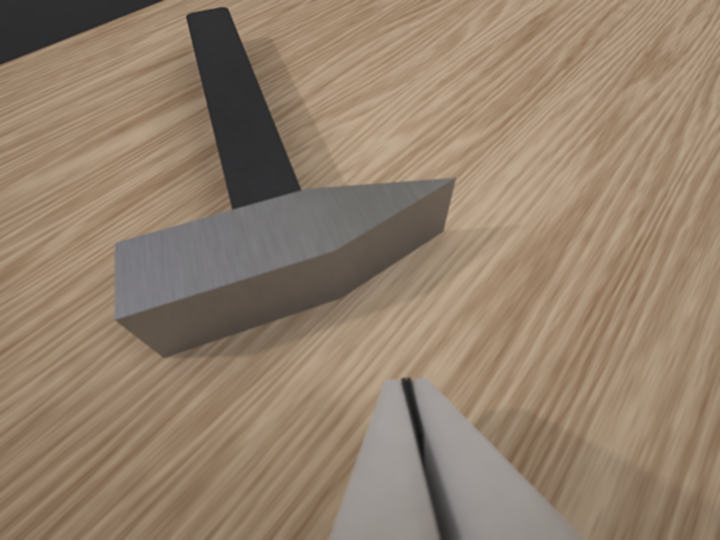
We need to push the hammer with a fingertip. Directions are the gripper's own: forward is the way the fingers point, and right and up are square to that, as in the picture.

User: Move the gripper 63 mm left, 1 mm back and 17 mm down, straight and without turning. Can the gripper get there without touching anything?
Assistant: Yes

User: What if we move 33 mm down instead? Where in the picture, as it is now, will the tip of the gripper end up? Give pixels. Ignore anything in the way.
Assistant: (407, 500)

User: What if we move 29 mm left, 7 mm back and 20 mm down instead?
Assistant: (304, 488)

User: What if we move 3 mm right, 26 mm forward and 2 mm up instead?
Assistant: (405, 351)

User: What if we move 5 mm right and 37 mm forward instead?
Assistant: (408, 341)

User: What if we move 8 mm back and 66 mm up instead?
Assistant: (407, 148)
